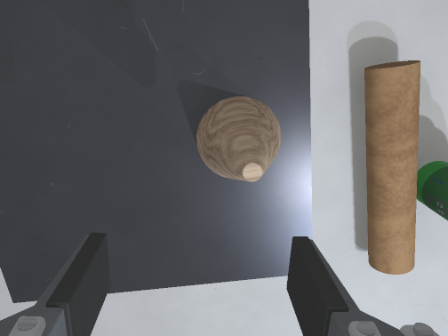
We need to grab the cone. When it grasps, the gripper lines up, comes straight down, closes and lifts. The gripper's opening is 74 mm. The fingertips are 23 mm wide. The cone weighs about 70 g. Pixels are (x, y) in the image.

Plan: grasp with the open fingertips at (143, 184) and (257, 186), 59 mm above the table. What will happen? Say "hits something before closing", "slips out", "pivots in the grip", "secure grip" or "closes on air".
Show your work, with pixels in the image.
Way in: a finger hits the cone at (262, 175).
Answer: hits something before closing
